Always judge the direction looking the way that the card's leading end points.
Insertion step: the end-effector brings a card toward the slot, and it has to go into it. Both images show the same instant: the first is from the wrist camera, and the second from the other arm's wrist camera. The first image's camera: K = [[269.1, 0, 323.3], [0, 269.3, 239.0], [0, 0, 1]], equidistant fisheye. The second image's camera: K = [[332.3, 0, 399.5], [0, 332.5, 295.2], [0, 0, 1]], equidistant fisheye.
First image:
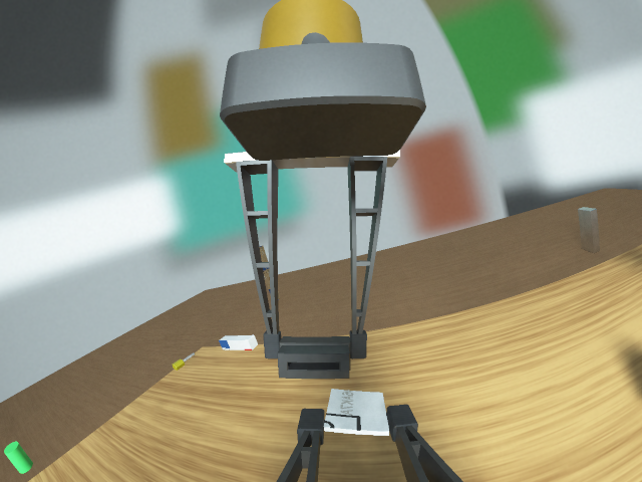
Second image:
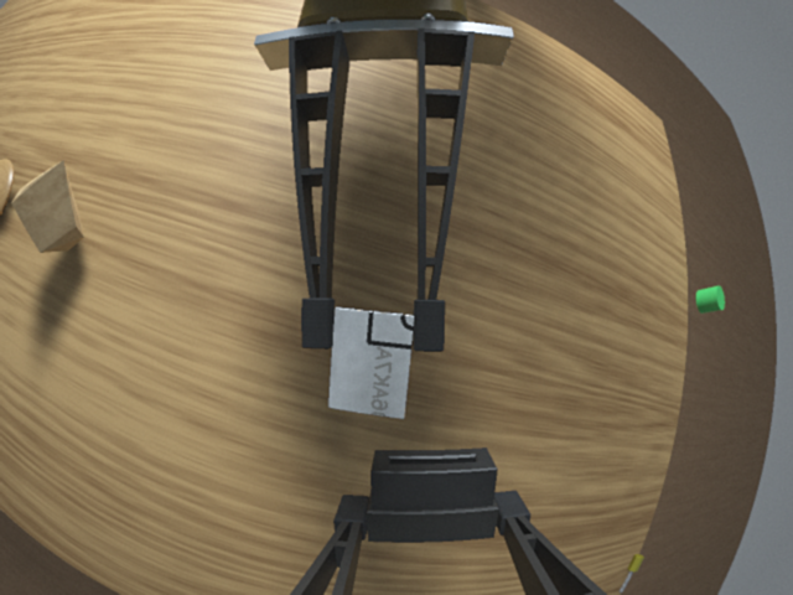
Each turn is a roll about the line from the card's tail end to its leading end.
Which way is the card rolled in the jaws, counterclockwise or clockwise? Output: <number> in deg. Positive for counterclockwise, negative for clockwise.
-6

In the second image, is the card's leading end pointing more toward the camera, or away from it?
Away

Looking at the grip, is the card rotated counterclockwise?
No
